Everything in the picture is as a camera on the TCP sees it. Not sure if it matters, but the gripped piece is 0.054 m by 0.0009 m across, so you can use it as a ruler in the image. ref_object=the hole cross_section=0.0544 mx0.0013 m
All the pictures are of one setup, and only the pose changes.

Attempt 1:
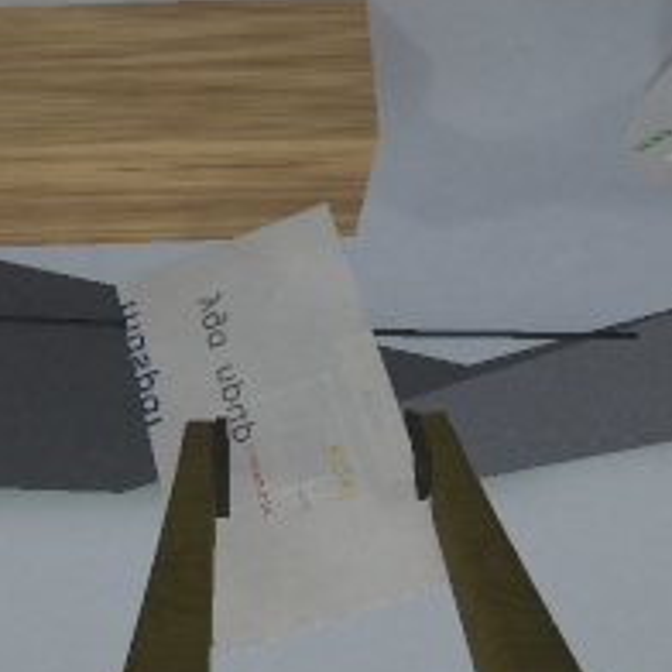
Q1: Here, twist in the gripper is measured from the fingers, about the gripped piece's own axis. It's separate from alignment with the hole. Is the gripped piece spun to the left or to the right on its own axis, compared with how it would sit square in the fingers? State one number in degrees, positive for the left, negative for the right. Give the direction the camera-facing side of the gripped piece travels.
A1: 17
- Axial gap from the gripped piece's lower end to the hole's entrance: 17.0 mm

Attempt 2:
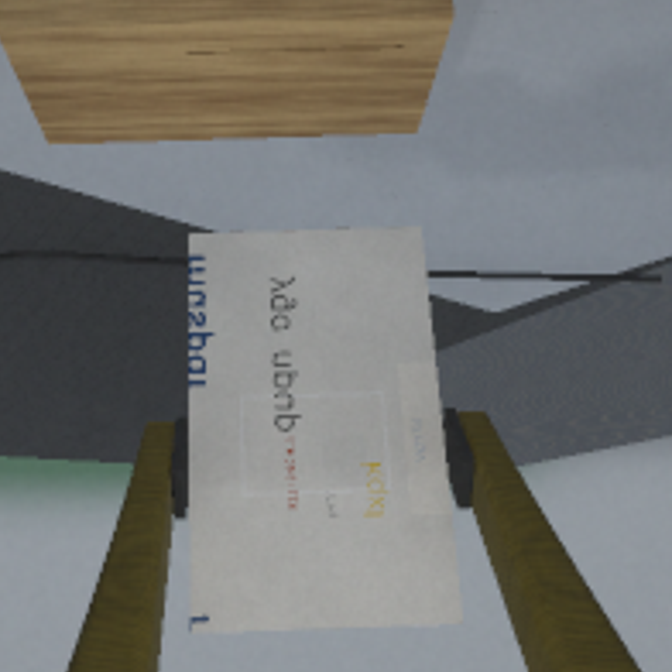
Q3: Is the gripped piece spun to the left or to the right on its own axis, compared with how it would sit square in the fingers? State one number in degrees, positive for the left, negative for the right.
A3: 0
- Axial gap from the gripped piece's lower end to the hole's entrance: 49.6 mm

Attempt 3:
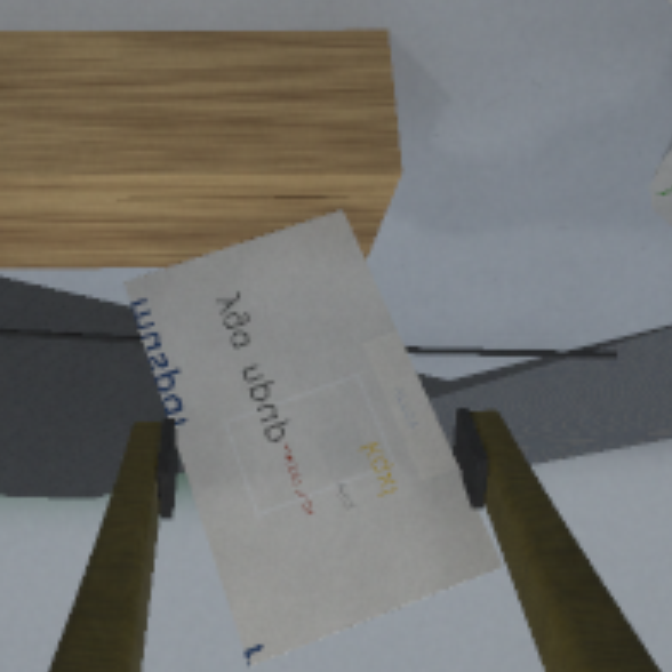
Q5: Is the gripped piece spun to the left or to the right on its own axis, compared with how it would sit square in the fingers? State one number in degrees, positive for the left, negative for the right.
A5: 0
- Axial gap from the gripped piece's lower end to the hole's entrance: 11.0 mm

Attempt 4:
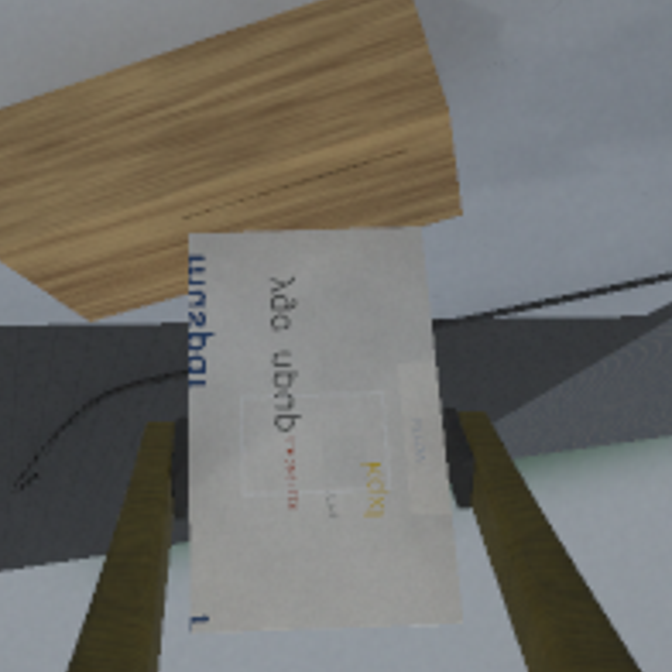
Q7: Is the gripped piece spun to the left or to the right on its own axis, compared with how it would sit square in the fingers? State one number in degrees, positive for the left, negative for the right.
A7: 0
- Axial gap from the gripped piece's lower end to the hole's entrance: 10.0 mm

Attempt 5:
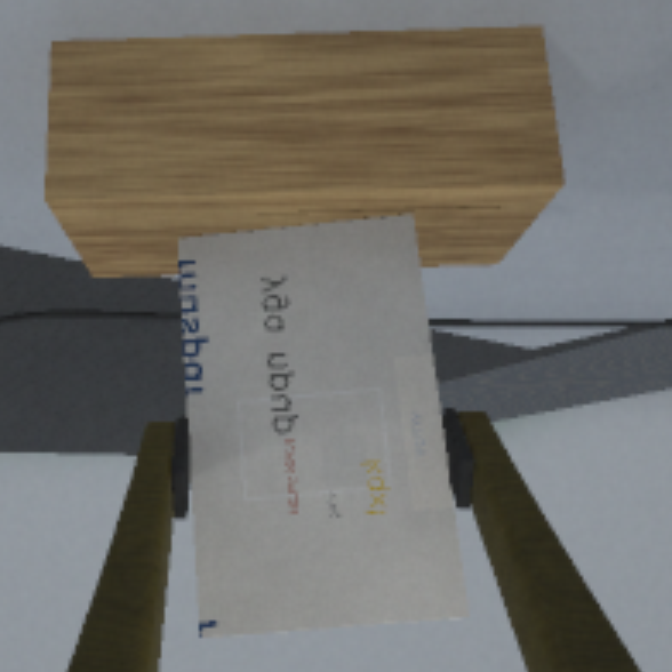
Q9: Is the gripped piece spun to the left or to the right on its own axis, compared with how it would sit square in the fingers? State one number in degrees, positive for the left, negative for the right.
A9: 4
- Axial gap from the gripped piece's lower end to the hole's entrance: 1.4 mm

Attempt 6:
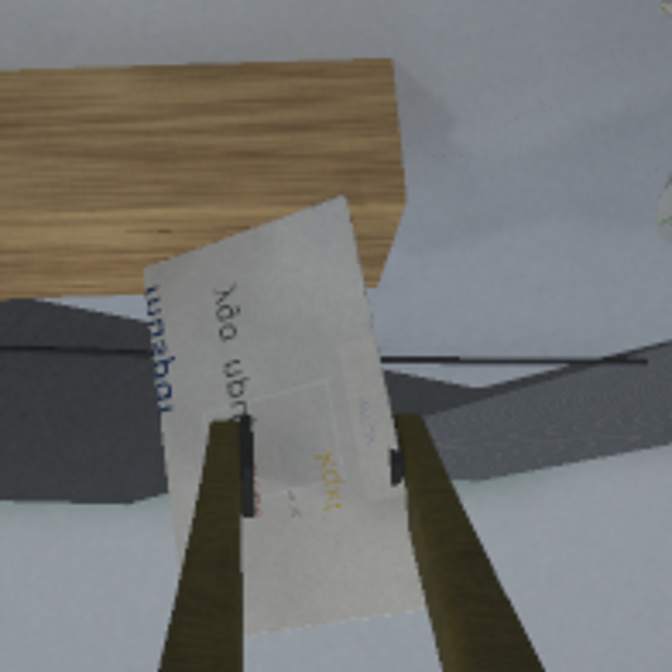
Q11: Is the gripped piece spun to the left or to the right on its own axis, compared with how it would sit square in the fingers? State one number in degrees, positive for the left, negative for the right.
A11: 28
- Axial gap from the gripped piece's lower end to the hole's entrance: 3.0 mm

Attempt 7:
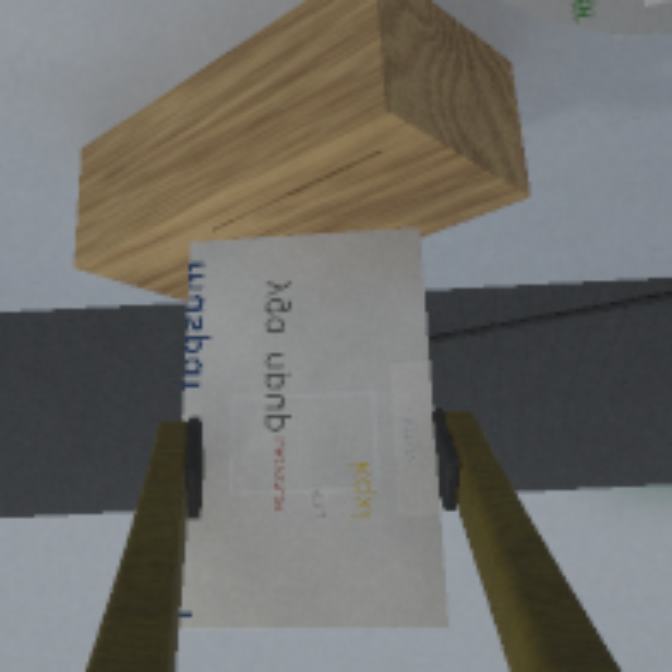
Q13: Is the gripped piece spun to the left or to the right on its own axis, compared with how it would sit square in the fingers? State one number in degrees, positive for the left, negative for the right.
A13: 8
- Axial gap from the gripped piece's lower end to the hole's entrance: 8.6 mm

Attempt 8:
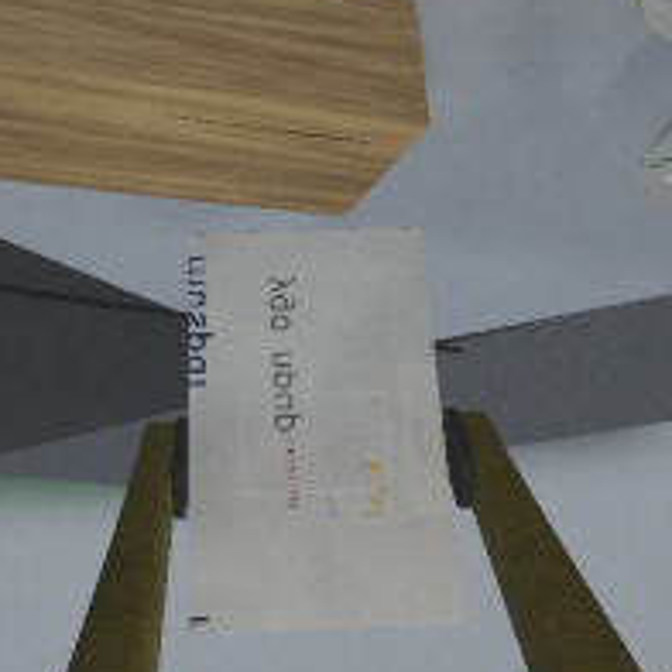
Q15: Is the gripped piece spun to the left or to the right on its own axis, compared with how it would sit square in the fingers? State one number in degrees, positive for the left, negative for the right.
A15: 0
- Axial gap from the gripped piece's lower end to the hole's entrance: 29.8 mm
